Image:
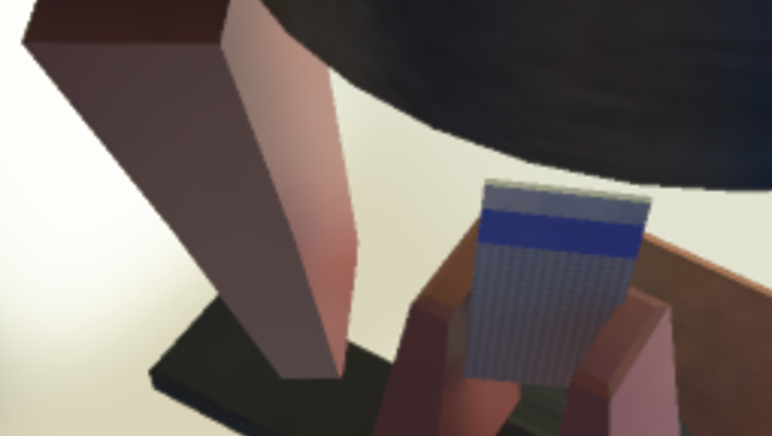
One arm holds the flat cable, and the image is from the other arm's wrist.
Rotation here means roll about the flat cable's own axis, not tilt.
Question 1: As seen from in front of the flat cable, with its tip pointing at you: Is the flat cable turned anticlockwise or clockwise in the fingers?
anticlockwise

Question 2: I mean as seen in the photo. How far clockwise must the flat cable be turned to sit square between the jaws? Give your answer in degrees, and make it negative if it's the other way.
+26

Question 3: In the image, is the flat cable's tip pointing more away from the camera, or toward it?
toward

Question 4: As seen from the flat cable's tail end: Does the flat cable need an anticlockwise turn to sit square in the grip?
yes
